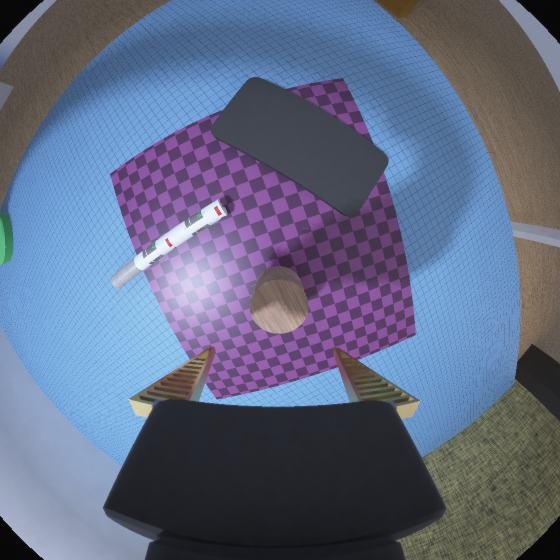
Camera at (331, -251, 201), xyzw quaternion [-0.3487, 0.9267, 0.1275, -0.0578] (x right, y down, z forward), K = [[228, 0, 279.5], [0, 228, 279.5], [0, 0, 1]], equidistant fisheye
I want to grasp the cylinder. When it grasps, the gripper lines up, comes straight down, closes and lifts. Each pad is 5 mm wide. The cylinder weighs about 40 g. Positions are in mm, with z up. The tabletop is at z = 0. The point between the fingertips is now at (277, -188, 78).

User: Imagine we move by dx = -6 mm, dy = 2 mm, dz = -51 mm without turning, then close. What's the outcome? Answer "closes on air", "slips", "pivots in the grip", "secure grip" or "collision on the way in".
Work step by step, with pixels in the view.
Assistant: Open fingertips: (233, 323) and (323, 323)
Their height above the table: 27 mm
Way in: clear.
The fingers overlap it by 17 mm from their tips.
They meet a corner or a slope.
That's too steep for friction to hold.
Answer: slips
